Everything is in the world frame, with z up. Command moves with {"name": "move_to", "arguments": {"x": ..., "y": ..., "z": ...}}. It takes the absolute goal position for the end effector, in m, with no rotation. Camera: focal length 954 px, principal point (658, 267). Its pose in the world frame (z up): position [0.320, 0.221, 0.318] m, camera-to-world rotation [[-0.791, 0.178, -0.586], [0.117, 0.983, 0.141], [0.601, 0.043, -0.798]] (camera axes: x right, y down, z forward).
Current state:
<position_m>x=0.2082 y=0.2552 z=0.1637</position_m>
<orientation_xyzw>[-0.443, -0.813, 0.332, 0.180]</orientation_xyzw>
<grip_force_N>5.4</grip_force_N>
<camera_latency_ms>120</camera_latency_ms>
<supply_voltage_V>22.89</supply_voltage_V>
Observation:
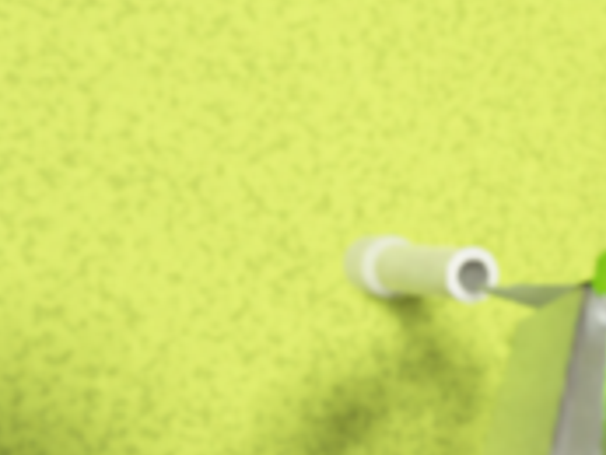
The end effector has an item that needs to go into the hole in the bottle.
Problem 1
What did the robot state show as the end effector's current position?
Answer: x=0.2082 y=0.2552 z=0.1637

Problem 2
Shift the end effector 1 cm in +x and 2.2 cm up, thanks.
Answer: {"name": "move_to", "arguments": {"x": 0.2182, "y": 0.2552, "z": 0.1857}}

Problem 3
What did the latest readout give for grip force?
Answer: 5.4 N

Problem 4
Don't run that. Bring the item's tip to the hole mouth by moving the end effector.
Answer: {"name": "move_to", "arguments": {"x": 0.2048, "y": 0.2528, "z": 0.1531}}
